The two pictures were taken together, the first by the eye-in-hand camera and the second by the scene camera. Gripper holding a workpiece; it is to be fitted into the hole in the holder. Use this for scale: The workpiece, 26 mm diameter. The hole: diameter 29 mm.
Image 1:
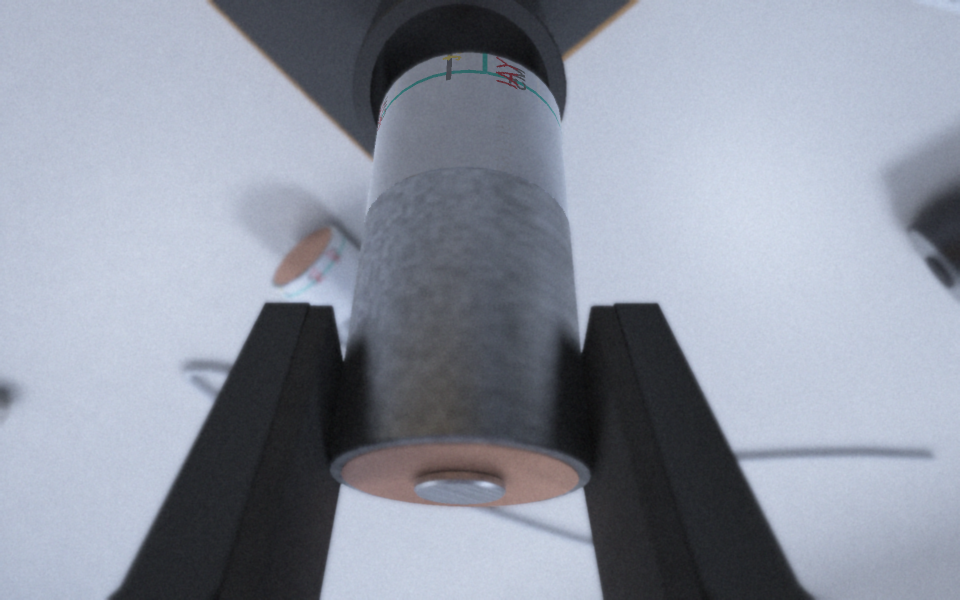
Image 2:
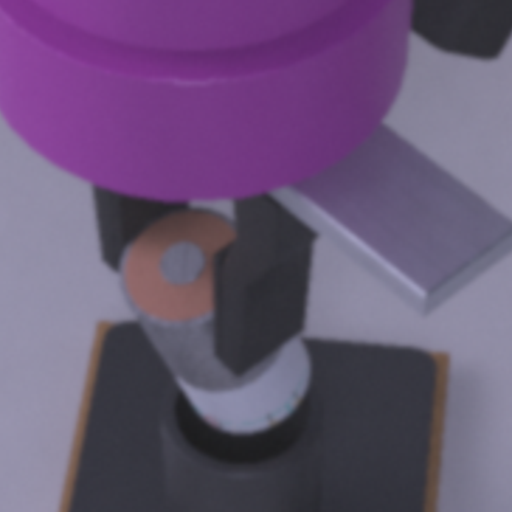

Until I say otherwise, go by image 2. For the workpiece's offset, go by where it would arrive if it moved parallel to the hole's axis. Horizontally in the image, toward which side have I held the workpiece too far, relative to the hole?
The right.
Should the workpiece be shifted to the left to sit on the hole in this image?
Yes
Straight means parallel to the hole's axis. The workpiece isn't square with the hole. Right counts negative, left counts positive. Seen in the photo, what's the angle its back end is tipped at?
14°
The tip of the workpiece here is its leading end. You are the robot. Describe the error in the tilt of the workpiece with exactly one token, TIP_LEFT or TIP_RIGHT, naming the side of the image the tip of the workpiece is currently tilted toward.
TIP_RIGHT
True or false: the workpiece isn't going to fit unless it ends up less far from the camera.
False
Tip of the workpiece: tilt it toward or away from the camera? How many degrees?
Toward, 12°
